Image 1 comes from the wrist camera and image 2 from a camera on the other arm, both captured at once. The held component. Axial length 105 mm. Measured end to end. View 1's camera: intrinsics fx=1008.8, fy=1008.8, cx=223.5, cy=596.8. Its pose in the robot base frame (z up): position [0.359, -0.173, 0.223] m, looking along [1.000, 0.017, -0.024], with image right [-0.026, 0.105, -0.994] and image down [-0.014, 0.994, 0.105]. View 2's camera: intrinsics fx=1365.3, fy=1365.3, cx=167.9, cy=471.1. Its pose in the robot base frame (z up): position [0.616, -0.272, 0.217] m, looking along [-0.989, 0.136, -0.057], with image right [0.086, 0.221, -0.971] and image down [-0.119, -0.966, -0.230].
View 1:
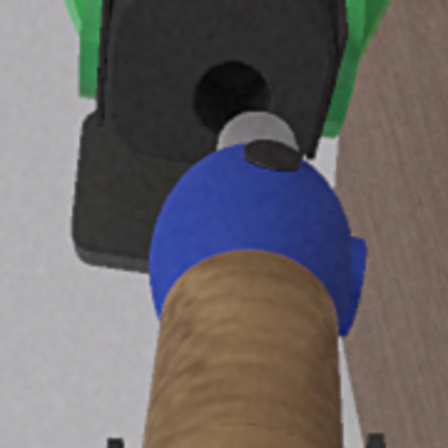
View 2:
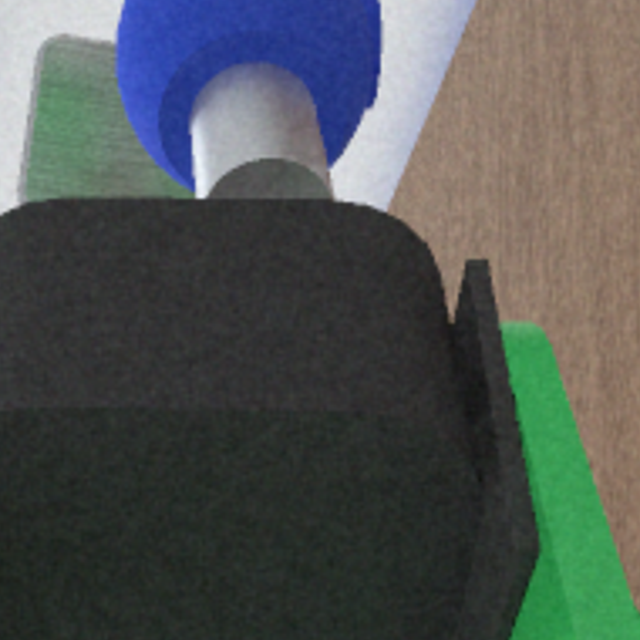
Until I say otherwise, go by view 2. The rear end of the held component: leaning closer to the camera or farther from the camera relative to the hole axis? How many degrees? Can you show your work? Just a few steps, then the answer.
Tip at (267, 217)
30 mm back along its center line: (243, 57)
If it were straight, that would be at (259, 42)
The difference has a component of 13.7 px farther from the camera
At about 9.29 px/mm, that's 13.7 / 9.29 = 1.5 mm
Its rear end leans asin(1.5 / 30) = 3° that way, so its tip points closer to the camera
=> farther, 3 degrees

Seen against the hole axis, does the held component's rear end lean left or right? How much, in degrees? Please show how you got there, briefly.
Tip at (267, 217)
30 mm back along its center line: (243, 57)
If it were straight, that would be at (259, 42)
The difference has a component of 16.2 px left
At about 10.09 px/mm, that's 16.2 / 10.09 = 1.6 mm
Its rear end leans asin(1.6 / 30) = 3° that way, so its tip points right
=> left, 3 degrees

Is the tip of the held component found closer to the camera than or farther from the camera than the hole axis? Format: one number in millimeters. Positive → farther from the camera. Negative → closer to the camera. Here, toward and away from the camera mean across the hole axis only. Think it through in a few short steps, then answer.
Tip at (267, 217), hole at (233, 327)
Gap along the axis ≈ 17.5 mm
Pushed straight in, it lands at (274, 352)
Its miss has a component of 26.8 px farther from the camera
Scale that way ≈ 10.49 px/mm
Offset = 26.8 / 10.49 = 2.6 mm
=> +2.6
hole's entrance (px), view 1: (232, 102)
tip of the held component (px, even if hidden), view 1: (256, 150)
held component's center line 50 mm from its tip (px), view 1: (247, 360)
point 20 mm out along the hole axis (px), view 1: (233, 171)
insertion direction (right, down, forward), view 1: [0.00, -0.80, 0.60]
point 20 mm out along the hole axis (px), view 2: (231, 176)
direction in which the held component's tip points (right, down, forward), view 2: [0.03, 0.67, -0.74]
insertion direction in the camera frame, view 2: [-0.02, 0.71, -0.71]
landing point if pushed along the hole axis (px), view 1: (254, 90)

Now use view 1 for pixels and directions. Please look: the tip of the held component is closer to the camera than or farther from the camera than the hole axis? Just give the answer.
closer

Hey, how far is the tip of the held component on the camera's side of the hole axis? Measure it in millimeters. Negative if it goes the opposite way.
+1.7
